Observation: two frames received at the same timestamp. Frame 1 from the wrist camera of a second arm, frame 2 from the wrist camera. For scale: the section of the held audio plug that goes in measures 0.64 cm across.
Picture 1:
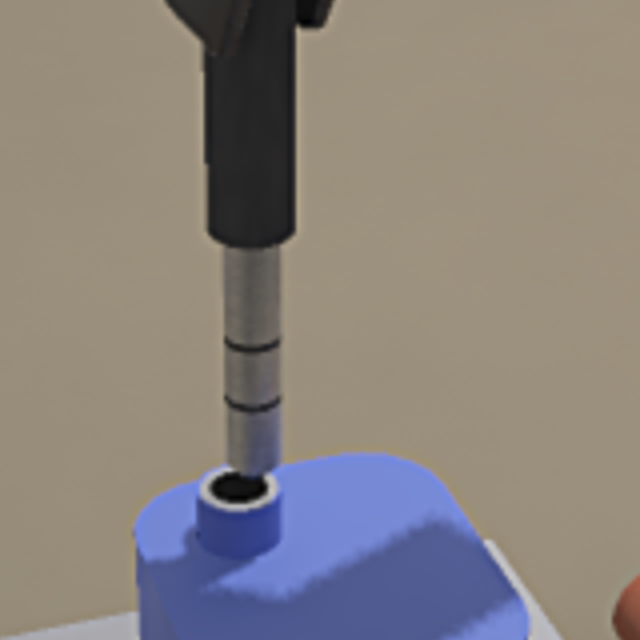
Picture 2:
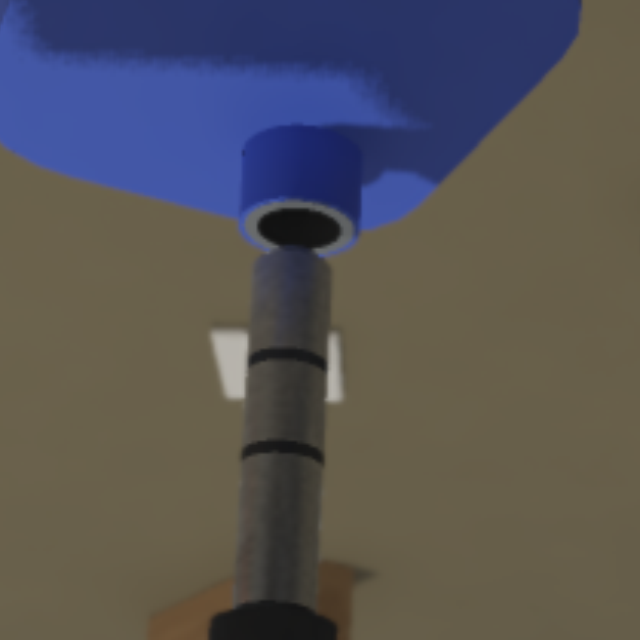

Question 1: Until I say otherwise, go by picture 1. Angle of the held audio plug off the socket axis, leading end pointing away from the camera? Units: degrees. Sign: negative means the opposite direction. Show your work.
Leading end at (254, 466)
50 mm back along its center line: (249, 54)
If it were straight, that would be at (249, 54)
The difference has a component of 0.2 px towards the camera
At about 3.62 px/mm, that's 0.2 / 3.62 = 0.1 mm
Its tail end leans asin(0.1 / 50) = 0° that way
=> 0

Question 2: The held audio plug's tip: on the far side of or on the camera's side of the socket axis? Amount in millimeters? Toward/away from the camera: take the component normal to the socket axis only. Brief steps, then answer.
Picture 1: leading end at (254, 466), socket at (239, 487)
Picture 2: leading end at (293, 259), socket at (299, 228)
Let g be the gap along the axis, d the offset away from picture 1's camera, and s the offset to the right in picture 1
s ≈ 1.8 mm
In picture 1 it looks 2.3 mm out along the axis: 0.83 g + 0.56 d = 2.3
In picture 2 it looks -0.4 mm across the axis (right is positive): -0.6 d - 0.8 s = -0.4
Solving: g = 3.9 mm, d = -1.7 mm
=> Camera's side, 1.7 mm

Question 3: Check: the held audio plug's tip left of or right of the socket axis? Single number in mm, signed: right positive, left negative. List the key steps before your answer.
Leading end at (254, 466), socket at (239, 487)
Gap along the axis ≈ 4.0 mm
Pushed straight in, it lands at (254, 496)
Its miss has a component of 15.4 px right
Scale that way ≈ 8.78 px/mm
Offset = 15.4 / 8.78 = 1.8 mm
=> 1.8
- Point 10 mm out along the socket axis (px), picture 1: (237, 413)
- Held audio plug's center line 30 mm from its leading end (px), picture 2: (273, 624)
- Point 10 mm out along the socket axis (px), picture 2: (293, 342)
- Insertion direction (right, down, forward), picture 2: [0.04, -0.97, 0.24]
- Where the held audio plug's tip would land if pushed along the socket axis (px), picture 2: (295, 213)
